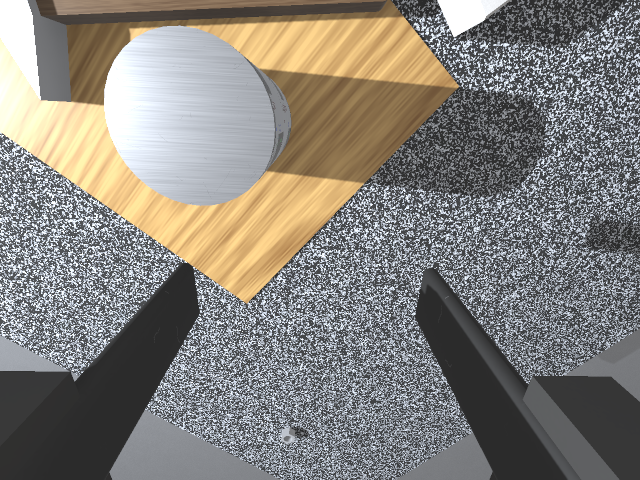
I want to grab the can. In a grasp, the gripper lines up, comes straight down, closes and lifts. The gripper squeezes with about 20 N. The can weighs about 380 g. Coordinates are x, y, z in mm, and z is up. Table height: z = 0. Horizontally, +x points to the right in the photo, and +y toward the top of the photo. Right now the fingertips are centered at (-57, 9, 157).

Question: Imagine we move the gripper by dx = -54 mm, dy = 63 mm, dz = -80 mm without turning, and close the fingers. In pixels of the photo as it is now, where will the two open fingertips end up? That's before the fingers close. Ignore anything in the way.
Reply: (131, 110) and (288, 116)

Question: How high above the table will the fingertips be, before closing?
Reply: 76 mm

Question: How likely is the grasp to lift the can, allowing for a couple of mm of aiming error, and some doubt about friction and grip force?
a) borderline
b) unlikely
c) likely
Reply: c

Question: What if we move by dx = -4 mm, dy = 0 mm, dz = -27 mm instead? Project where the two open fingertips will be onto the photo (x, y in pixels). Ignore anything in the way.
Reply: (208, 258) and (390, 262)

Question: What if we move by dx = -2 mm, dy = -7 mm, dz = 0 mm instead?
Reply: (193, 307) and (410, 310)
